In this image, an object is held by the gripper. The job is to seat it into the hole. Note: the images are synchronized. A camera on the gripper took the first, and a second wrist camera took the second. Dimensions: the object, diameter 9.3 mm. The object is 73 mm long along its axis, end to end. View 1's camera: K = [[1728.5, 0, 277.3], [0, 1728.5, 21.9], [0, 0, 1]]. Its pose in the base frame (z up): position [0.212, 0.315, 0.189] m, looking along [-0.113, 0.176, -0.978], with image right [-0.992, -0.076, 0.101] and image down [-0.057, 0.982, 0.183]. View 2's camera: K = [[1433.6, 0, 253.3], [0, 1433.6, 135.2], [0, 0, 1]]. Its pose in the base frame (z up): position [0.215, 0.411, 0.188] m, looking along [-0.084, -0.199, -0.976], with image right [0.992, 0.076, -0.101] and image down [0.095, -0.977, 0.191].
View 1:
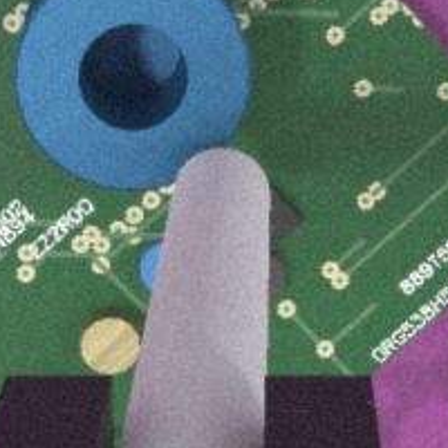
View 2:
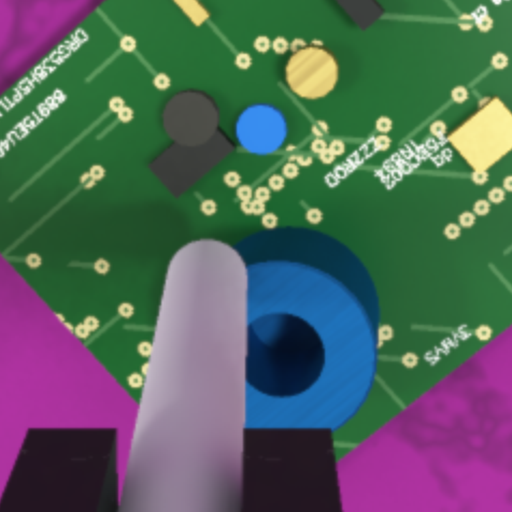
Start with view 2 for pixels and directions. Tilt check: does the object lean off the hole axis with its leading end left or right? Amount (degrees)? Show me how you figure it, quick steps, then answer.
Leading end at (207, 278)
50 mm back along its center line: (187, 450)
If it were straight, that would be at (127, 451)
The difference has a component of 56.9 px right
At about 12.07 px/mm, that's 56.9 / 12.07 = 4.7 mm
Its tail end leans asin(4.7 / 50) = 5° that way, so its leading end points left
Answer: 5° left
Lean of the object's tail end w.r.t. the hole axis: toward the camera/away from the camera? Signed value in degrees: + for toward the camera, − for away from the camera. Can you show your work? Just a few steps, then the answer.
Leading end at (207, 278)
50 mm back along its center line: (187, 450)
If it were straight, that would be at (127, 451)
The difference has a component of 19.6 px toward the camera
At about 11.2 px/mm, that's 19.6 / 11.2 = 1.8 mm
Its tail end leans asin(1.8 / 50) = 2° that way, so its leading end points away from the camera
Answer: 2
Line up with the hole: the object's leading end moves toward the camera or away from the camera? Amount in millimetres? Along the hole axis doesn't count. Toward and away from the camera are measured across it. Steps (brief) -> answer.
View 2: leading end at (207, 278), hole at (280, 355)
View 1: leading end at (221, 194), hole at (133, 77)
Let g be the gap along the axis, d the offset away from view 2's camera, and s the offset to the right in view 2
s ≈ -11.2 mm
In view 2 it looks -6.6 mm out along the axis: 0.35 g + 0.93 d + 0.09 s = -6.6
In view 1 it looks 12.1 mm out along the axis: 0.21 g - 0.91 d - 0.37 s = 12.1
Solving: g = 4.5 mm, d = -7.7 mm
Answer: 7.7 mm away
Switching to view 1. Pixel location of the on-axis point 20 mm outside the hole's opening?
(137, 126)
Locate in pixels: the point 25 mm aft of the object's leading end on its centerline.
(211, 281)
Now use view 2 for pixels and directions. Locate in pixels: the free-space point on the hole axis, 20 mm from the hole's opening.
(265, 418)
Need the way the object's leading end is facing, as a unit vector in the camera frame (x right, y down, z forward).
[0.00, -0.19, 0.98]
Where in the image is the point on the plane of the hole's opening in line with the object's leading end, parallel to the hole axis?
(212, 267)
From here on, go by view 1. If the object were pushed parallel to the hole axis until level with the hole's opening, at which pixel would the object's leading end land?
(218, 181)
